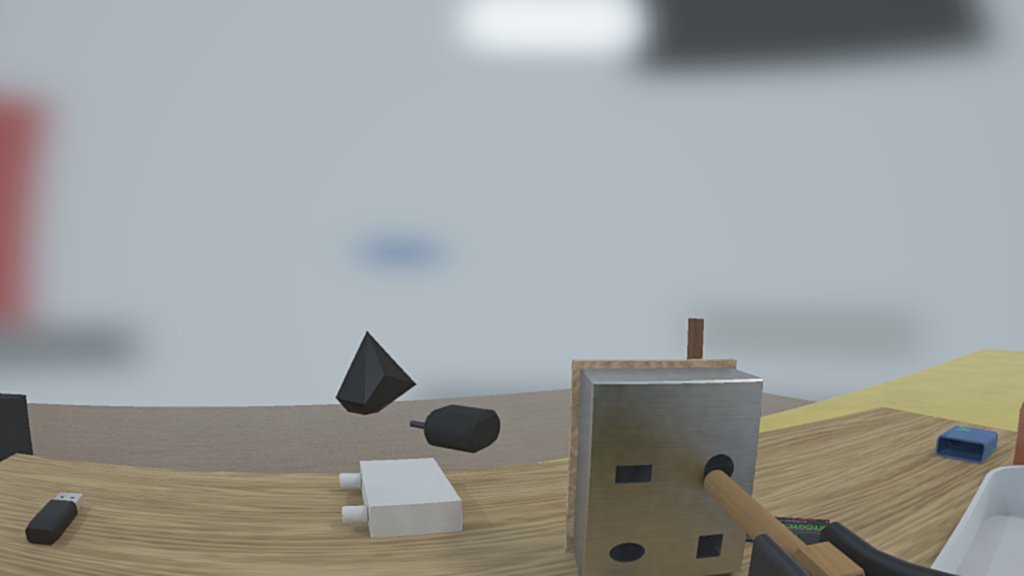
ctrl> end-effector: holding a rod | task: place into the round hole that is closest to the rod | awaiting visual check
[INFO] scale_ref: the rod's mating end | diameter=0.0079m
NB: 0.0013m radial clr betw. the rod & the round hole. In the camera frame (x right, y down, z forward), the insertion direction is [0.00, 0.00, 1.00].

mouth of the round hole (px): (719, 469)
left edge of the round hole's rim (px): (703, 471)
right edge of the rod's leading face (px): (726, 480)
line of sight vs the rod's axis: 29°
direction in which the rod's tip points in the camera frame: [0.01, 0.00, 1.00]
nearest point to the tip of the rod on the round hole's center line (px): (720, 471)
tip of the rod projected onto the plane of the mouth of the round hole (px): (713, 480)
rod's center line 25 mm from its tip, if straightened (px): (746, 511)

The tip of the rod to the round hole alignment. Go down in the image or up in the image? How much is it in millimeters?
3 mm up

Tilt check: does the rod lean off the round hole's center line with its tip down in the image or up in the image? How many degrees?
0°

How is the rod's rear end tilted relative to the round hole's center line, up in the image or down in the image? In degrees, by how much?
0°

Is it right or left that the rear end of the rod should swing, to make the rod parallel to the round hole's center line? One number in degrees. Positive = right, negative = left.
0
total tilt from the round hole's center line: 0°
